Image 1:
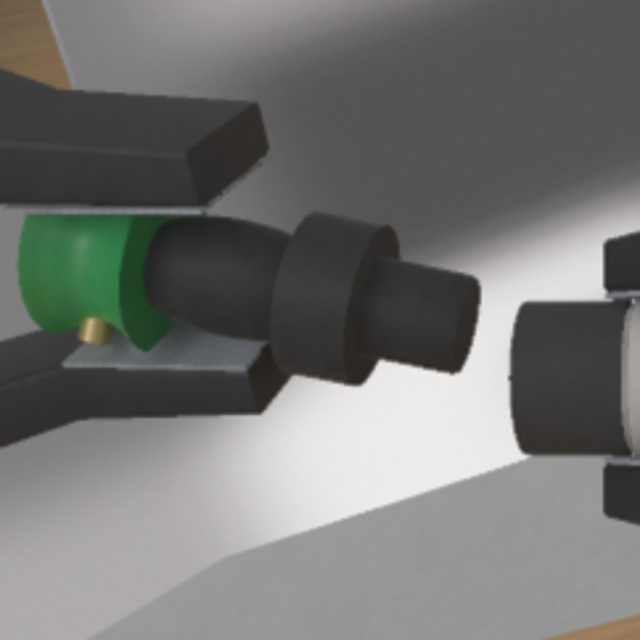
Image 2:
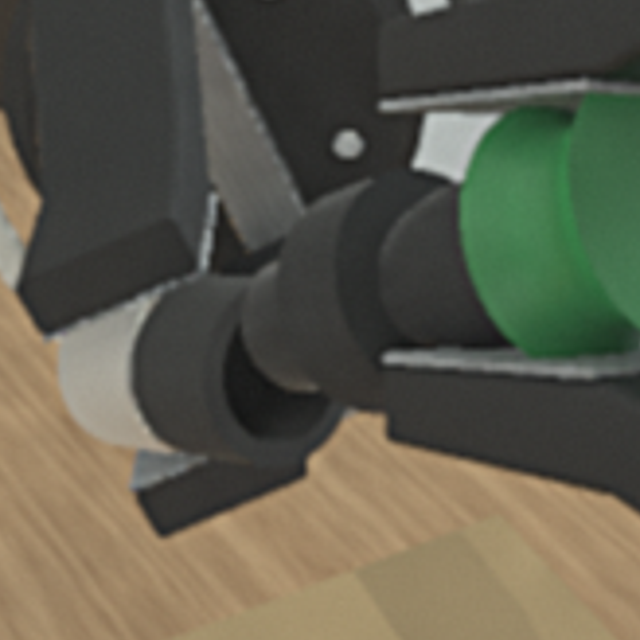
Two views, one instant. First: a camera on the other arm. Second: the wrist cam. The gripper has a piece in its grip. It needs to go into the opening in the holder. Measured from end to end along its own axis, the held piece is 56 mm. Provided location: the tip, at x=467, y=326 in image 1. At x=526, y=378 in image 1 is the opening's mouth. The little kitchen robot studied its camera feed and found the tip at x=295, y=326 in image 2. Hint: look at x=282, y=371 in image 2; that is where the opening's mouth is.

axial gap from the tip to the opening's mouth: 8.6 mm
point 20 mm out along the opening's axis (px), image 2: x=398, y=380
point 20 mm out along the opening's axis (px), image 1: x=386, y=378
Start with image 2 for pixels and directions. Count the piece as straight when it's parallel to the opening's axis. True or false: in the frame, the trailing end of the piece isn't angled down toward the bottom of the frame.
True
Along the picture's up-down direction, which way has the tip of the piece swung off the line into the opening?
Downward
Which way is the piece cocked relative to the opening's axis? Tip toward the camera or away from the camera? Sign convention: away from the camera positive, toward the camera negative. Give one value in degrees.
+3.6
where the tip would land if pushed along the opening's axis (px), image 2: x=247, y=323
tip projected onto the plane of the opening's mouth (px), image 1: x=528, y=326
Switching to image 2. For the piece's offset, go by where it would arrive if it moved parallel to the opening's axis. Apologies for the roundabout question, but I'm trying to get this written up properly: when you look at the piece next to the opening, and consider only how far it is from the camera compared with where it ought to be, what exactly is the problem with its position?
It's too close to the camera
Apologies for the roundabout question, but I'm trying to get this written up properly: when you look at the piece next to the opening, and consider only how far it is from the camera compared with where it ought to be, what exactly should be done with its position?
Move it farther from the camera
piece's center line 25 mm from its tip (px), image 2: x=441, y=278
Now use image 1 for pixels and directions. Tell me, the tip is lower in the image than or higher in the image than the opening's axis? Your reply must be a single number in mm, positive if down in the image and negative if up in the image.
-7.2
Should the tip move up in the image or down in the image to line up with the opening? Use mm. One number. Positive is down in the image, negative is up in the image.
+7.2
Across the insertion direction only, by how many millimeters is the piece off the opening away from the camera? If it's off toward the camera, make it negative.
+1.2 mm
